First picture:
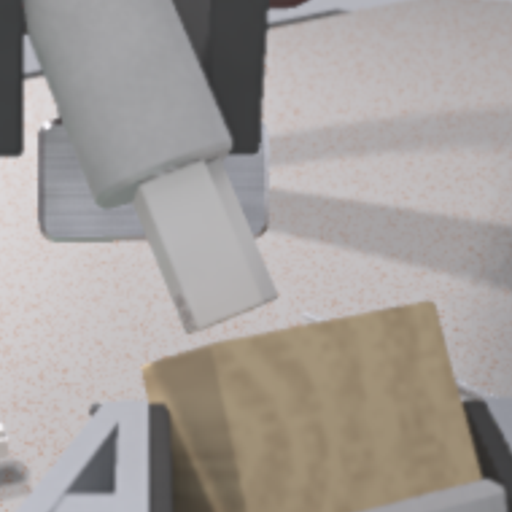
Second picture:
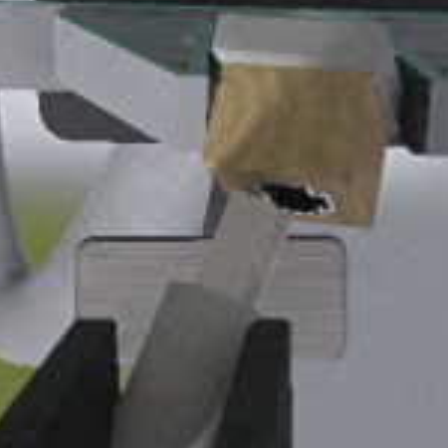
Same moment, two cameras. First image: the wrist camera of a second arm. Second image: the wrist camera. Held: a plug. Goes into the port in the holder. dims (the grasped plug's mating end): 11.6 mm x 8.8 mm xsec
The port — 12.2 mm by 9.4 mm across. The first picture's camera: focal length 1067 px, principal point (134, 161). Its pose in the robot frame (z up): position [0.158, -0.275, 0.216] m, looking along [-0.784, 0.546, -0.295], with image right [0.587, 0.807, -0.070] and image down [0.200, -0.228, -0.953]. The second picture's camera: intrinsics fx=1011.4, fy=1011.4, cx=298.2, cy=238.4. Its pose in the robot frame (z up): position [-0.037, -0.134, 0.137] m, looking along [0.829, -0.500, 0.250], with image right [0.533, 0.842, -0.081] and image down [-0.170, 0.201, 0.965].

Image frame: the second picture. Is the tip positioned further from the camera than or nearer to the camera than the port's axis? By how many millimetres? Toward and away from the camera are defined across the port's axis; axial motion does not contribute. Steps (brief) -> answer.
The second picture: tip at (256, 206), port at (290, 198)
The first picture: tip at (223, 320), port at (277, 334)
Let g be the gap along the axis, d the offset away from the second picture's camera, and s the offset to the right in the second picture
s ≈ -4.7 mm
In the second picture it looks 2.0 mm out along the axis: 0.95 g + 0.3 d = 2.0
In the first picture it looks 2.4 mm out along the axis: 1.0 g + 0.03 d = 2.4
Solving: g = 2.4 mm, d = -1.0 mm
So: Nearer, 1.0 mm
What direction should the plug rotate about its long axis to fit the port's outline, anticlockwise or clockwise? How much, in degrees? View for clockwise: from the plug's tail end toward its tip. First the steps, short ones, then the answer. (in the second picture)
Across its tip, its midline runs from (229, 195) to (284, 216)
Matched to the port, that would run from (230, 197) to (284, 214)
So it's rolled about 13° clockwise
So: Anticlockwise, 13 degrees
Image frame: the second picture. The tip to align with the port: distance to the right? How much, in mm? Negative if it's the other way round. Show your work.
Tip at (256, 206), port at (290, 198)
Gap along the axis ≈ 2.4 mm
Pushed straight in, it lands at (259, 191)
Its miss has a component of 31.9 px to the left
Scale that way ≈ 6.75 px/mm
Offset = 31.9 / 6.75 = 4.7 mm
So: 4.7
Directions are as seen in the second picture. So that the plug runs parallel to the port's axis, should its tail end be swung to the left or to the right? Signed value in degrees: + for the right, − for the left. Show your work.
Tip at (256, 206)
30 mm back along its center line: (178, 398)
If it were straight, that would be at (216, 408)
The difference has a component of 39.4 px to the left
At about 7.15 px/mm, that's 39.4 / 7.15 = 5.5 mm
Its tail end leans asin(5.5 / 30) = 11° that way, so its tip points to the right
So: 11
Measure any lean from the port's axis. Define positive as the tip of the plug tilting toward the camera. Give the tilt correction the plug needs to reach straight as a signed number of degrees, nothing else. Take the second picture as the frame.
-3
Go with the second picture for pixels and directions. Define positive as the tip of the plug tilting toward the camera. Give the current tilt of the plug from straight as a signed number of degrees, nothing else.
3
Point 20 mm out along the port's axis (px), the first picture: (232, 137)
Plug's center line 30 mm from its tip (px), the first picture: (109, 45)
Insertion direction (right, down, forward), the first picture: [0.20, 0.96, -0.21]
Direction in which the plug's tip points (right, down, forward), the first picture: [0.38, 0.91, -0.15]
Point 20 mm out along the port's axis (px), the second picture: (265, 329)
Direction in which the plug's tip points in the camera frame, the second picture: [0.36, -0.91, 0.22]
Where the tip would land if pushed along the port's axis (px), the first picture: (228, 344)
